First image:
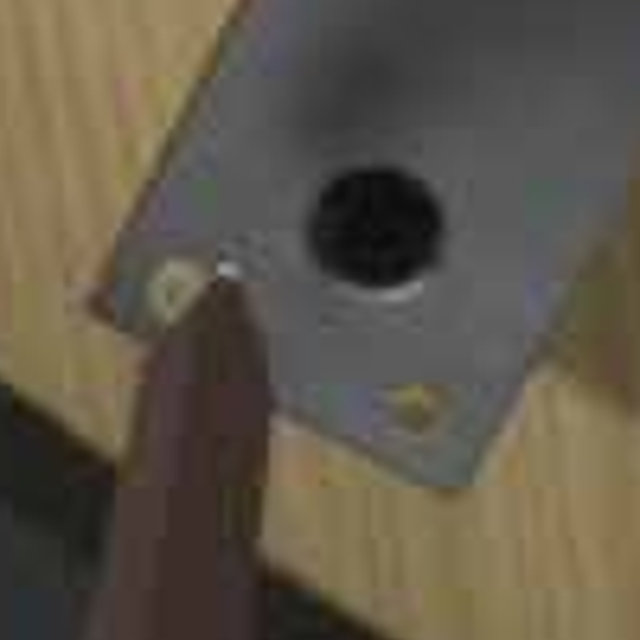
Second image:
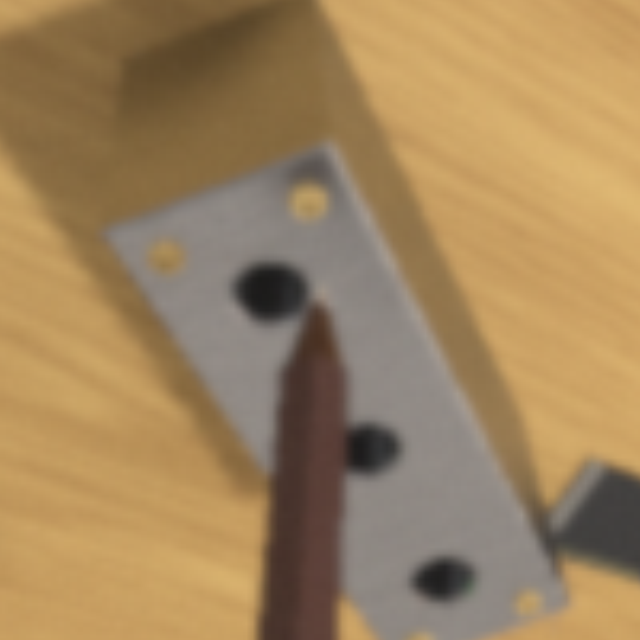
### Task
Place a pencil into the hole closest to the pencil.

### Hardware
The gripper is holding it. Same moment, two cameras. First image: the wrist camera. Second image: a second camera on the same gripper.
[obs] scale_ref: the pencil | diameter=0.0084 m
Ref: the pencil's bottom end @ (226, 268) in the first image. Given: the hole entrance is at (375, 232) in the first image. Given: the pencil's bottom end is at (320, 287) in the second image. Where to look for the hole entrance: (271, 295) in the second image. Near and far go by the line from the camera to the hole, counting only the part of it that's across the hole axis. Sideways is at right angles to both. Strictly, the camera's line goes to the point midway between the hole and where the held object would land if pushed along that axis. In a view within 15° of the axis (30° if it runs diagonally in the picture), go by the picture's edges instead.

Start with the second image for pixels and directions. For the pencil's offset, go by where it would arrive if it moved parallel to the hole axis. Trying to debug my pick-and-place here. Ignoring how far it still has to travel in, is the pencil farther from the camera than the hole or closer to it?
Closer
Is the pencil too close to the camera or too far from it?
Too close
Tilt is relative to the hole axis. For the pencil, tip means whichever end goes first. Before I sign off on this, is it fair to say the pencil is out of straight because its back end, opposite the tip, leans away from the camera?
Yes
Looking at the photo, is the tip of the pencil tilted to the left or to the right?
To the right.
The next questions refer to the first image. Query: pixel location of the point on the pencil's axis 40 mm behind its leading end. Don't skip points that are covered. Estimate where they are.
(181, 560)
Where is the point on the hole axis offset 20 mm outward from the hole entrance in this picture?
(326, 353)
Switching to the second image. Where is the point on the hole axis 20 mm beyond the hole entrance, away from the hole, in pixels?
(275, 394)
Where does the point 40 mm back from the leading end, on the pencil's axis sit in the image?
(303, 547)
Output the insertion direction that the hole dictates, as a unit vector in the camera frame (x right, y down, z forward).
[-0.22, -0.60, 0.77]
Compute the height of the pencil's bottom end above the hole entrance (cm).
0.82 cm
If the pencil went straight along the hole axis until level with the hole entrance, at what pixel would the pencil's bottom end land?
(317, 250)
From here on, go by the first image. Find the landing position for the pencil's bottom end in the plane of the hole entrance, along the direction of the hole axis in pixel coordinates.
(250, 222)
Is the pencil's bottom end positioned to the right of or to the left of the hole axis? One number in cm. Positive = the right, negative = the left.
-0.79
